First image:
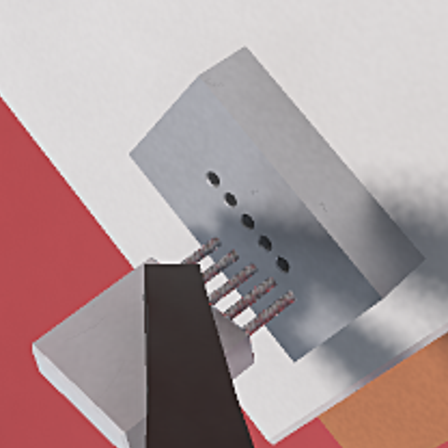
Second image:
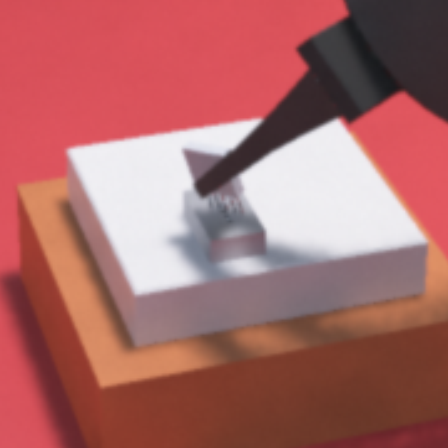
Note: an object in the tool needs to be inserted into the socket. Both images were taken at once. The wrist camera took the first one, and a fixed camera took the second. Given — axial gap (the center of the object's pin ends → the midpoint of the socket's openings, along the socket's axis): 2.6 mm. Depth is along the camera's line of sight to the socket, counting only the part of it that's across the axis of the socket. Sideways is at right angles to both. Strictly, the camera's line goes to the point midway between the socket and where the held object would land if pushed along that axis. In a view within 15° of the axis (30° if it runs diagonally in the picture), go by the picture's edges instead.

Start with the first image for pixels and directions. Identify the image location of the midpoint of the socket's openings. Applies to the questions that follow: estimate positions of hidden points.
(247,221)
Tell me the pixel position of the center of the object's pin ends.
(253,267)
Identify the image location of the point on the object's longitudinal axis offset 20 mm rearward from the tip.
(84,397)
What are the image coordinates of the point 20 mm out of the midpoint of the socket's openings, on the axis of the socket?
(104,331)
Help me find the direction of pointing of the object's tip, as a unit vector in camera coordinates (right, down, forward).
[0.78, -0.47, 0.42]
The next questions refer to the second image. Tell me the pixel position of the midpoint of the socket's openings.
(223,210)
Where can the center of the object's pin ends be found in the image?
(227,209)
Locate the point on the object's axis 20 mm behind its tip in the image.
(205,149)
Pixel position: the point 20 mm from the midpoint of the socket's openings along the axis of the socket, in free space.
(224,146)
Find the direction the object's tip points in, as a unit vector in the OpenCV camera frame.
[0.27, 0.83, 0.48]
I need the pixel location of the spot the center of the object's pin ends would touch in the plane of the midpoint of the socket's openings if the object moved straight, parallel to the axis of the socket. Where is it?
(227,217)
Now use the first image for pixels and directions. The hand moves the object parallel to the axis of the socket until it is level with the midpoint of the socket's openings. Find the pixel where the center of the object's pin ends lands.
(270,253)
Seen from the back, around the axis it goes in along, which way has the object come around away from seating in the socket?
Counterclockwise
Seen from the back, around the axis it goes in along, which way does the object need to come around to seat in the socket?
Clockwise
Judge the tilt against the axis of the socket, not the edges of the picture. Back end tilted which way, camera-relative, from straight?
Away from the camera.
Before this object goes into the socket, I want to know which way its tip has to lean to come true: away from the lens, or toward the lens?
Away from the lens
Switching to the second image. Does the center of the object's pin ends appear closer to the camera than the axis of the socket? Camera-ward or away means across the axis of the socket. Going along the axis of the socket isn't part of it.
yes
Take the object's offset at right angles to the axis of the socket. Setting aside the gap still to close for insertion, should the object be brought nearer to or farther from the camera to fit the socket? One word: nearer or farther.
farther
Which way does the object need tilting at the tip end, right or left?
Left
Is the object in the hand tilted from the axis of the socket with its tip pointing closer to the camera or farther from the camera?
farther
